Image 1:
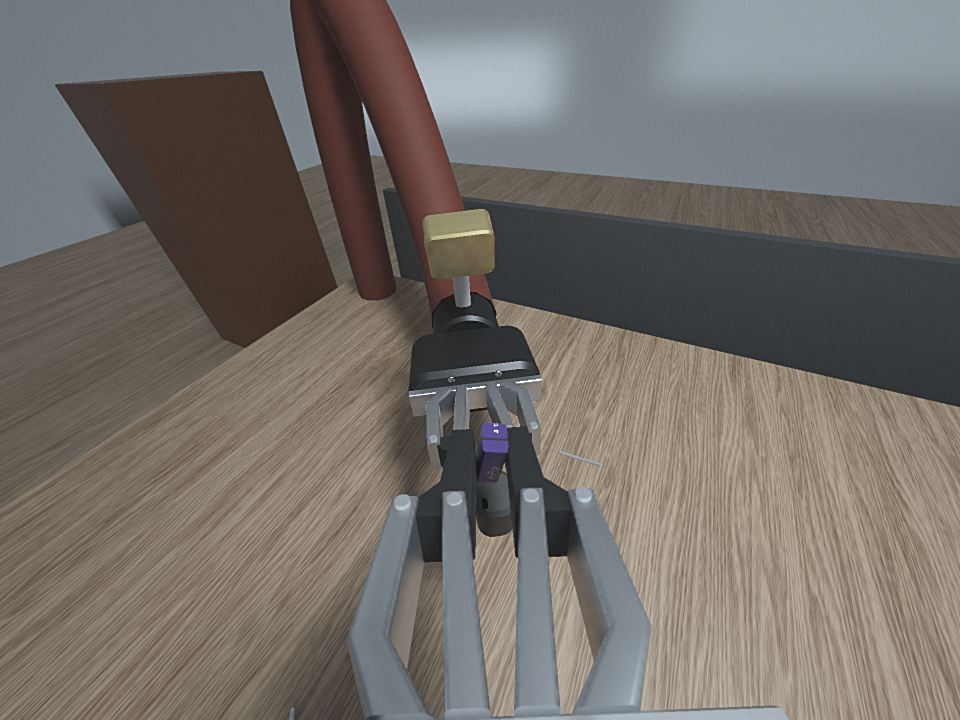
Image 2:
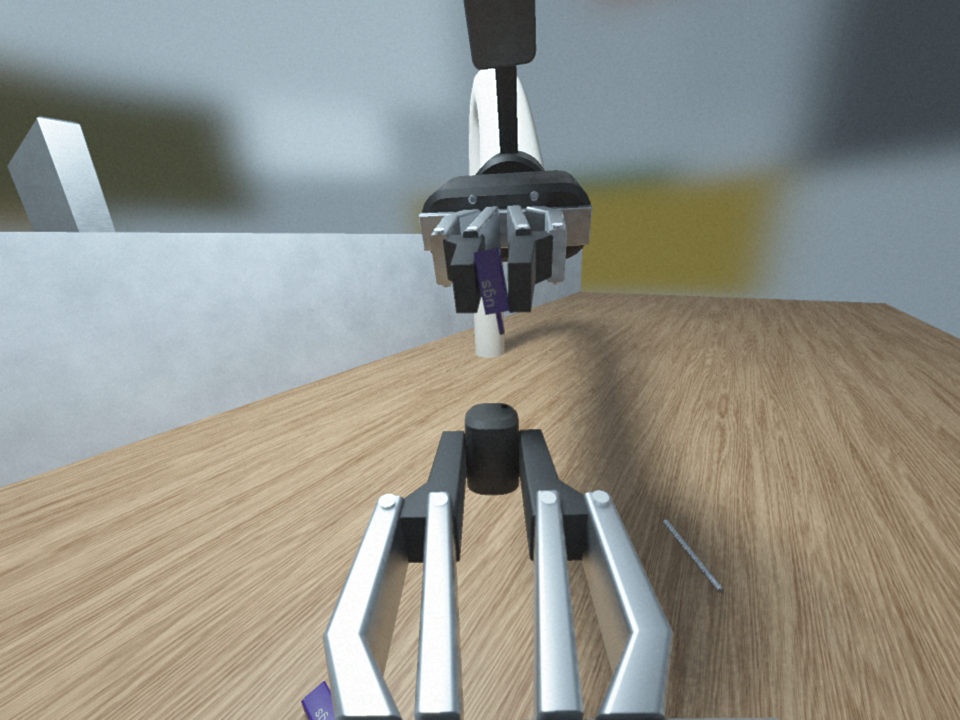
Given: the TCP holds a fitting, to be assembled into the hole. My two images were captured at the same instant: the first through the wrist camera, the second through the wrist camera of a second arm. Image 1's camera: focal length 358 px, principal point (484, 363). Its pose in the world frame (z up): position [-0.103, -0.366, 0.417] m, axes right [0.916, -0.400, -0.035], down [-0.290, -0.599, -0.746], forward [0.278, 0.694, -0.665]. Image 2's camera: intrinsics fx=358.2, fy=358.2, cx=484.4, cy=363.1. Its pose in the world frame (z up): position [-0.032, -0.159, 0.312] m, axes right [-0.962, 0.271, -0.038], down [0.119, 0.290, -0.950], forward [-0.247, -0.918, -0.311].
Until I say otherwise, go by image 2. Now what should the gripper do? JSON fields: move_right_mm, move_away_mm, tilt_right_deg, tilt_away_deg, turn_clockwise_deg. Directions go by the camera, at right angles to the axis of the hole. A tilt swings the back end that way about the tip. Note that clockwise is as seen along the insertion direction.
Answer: {"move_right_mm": 0.5, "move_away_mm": -1.2, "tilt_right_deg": 10, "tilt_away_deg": 0, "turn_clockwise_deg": -6}
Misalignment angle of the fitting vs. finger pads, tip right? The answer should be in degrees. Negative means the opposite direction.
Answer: +10
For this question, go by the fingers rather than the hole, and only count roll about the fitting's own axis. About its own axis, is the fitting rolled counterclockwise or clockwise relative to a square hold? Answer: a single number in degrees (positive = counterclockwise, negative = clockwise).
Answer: 0
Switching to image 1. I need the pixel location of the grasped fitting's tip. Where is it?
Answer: (483, 478)
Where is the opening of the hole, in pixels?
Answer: (484, 503)
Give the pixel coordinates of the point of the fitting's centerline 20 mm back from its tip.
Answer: (490, 454)
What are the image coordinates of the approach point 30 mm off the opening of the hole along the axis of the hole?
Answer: (482, 475)
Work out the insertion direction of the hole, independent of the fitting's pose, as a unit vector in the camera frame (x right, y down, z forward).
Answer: [0.03, 0.69, 0.73]
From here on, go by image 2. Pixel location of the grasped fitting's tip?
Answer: (502, 333)
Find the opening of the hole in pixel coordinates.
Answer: (504, 406)
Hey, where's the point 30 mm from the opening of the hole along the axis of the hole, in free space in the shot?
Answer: (503, 333)
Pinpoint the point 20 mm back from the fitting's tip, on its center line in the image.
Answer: (492, 282)
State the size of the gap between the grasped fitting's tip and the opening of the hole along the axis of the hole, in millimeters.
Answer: 29.6
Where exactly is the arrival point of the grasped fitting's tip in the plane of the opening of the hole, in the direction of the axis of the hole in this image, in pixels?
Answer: (503, 405)
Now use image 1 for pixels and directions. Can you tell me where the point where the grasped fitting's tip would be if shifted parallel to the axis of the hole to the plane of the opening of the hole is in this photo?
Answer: (486, 505)
